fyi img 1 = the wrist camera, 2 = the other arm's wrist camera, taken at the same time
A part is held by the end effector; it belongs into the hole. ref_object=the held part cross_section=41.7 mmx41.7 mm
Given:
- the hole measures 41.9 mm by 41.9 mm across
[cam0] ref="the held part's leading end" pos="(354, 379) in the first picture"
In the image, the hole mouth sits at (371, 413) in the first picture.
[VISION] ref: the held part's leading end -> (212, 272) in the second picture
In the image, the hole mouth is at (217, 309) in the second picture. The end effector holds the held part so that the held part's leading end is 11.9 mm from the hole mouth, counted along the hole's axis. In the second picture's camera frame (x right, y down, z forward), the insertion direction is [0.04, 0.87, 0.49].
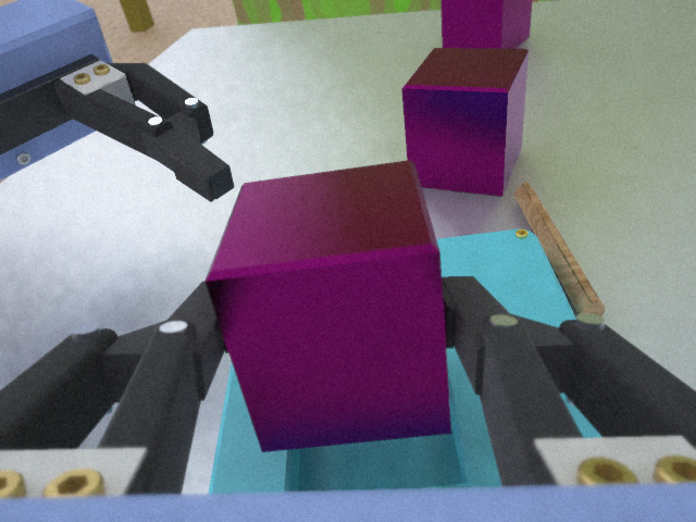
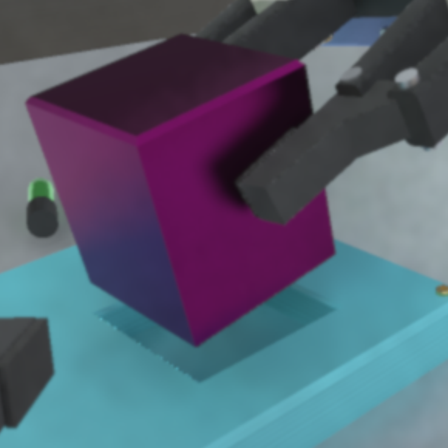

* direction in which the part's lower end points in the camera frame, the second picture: [0.14, 0.81, 0.57]
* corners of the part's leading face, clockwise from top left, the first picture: (285, 338), (423, 322), (445, 433), (269, 451)
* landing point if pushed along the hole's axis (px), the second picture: (218, 316)
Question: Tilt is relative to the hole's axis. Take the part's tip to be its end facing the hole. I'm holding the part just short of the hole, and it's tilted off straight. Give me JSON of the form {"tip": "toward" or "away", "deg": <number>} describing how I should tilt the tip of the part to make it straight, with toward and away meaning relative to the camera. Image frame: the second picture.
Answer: {"tip": "toward", "deg": 5}
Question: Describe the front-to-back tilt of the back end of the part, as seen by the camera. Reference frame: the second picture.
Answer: Leaning toward the camera
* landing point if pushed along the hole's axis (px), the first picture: (360, 408)
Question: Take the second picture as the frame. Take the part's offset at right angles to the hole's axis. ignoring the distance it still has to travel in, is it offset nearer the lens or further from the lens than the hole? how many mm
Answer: nearer the lens, 3.3 mm
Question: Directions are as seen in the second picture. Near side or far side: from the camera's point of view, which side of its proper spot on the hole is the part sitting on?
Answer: Near side
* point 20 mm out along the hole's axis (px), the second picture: (208, 236)
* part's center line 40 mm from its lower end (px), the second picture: (171, 115)
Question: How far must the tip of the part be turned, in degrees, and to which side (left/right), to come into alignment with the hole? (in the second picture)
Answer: 7 degrees, left
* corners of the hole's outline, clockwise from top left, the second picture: (97, 313), (230, 255), (337, 306), (200, 379)
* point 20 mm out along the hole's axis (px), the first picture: (362, 363)
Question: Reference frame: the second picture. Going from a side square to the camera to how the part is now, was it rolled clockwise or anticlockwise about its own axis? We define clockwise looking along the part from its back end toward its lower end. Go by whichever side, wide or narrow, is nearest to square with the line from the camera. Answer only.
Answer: anticlockwise
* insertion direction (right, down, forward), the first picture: [0.14, 0.76, 0.64]
